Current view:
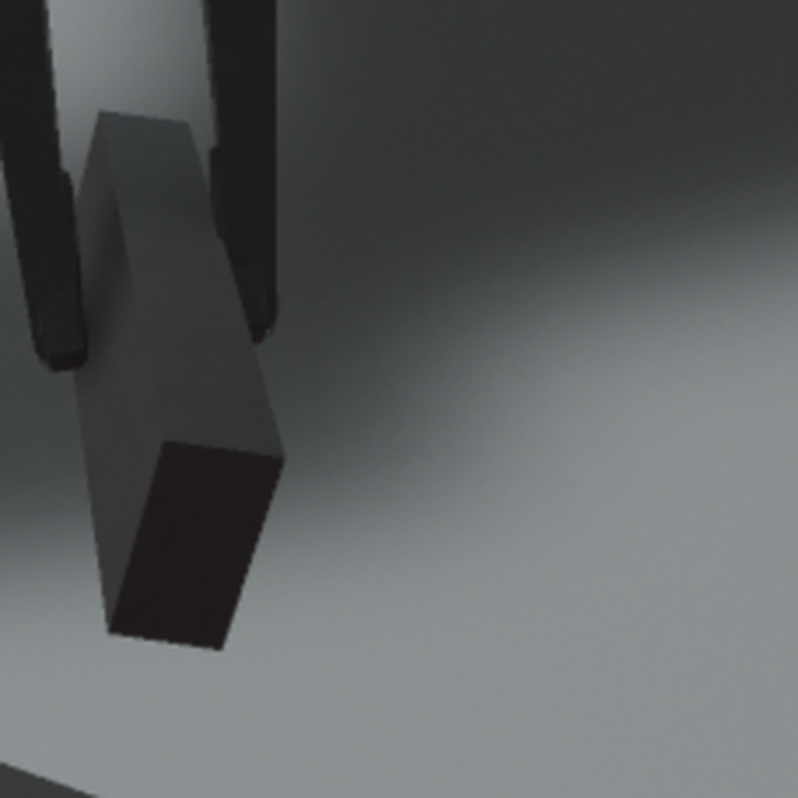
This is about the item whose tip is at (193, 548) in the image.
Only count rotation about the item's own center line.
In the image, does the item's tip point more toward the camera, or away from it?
Toward

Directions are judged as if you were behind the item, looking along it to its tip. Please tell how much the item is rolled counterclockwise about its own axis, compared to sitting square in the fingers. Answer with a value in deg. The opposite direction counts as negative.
19

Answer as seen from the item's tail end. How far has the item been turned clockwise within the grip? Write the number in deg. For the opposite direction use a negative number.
-19

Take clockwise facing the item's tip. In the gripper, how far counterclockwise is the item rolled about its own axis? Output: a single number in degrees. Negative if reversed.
-19

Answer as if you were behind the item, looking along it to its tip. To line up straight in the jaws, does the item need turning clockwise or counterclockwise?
Clockwise
